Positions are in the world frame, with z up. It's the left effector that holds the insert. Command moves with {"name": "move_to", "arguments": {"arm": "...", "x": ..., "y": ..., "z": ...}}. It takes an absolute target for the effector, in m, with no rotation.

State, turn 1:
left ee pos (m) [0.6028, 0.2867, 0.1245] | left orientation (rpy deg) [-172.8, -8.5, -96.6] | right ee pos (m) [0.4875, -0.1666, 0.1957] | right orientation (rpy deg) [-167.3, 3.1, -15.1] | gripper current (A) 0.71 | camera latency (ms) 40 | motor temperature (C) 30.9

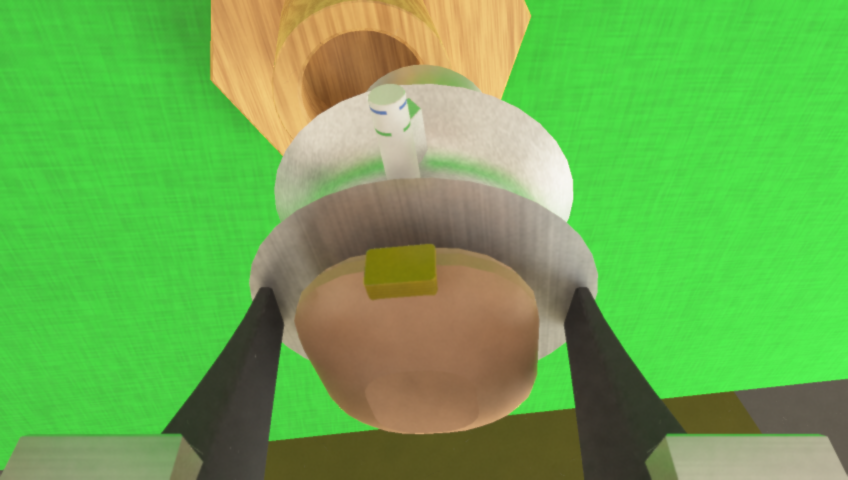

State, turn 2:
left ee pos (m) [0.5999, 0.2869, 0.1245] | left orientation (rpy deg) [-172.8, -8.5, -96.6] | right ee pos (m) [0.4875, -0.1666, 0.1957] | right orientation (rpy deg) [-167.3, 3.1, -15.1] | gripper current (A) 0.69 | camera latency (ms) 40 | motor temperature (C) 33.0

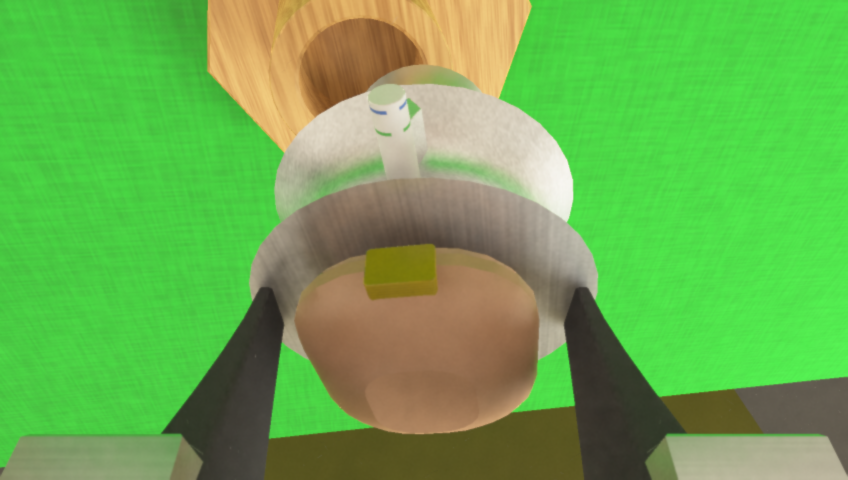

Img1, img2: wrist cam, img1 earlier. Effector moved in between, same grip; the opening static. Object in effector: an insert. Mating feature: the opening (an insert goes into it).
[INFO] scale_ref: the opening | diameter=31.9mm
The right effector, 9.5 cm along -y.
{"name": "move_to", "arguments": {"arm": "right", "x": 0.4875, "y": -0.2616, "z": 0.1957}}

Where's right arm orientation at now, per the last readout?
[-167.3, 3.1, -15.1]
